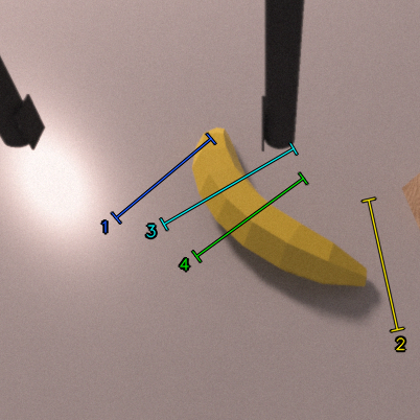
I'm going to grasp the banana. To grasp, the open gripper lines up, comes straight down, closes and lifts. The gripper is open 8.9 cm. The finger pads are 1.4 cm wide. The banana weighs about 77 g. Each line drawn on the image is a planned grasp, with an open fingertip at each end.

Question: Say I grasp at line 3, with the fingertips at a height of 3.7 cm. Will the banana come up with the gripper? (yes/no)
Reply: no
